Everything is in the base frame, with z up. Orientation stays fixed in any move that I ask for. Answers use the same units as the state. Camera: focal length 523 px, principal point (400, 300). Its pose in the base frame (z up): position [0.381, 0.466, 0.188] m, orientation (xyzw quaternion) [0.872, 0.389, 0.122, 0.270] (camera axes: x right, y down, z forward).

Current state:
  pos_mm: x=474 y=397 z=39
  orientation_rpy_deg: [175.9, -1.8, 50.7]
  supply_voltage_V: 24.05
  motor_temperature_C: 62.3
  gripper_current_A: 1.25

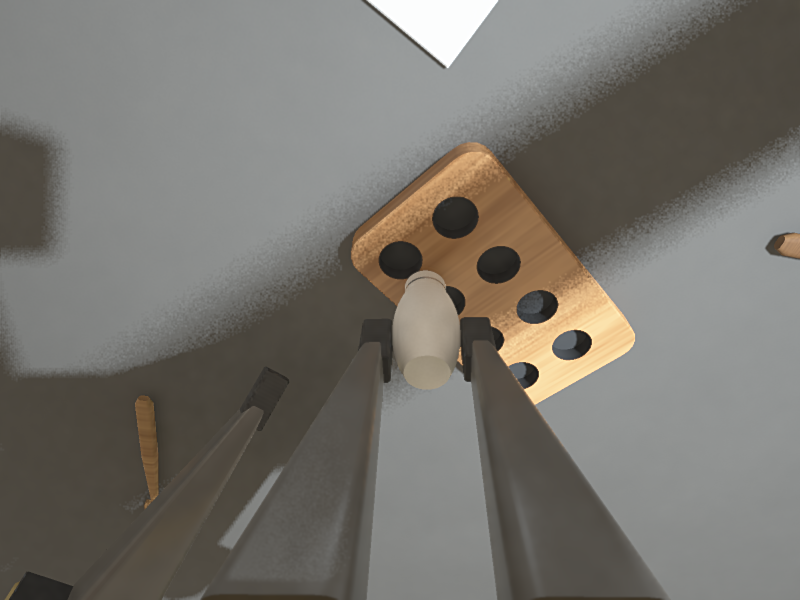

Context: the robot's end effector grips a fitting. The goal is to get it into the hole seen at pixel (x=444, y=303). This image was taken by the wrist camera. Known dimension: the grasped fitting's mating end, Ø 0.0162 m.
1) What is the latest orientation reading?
[175.9, -1.8, 50.7]
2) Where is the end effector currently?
x=474 y=397 z=39
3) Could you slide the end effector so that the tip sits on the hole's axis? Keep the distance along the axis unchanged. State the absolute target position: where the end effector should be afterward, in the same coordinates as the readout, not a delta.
x=486 y=397 z=39
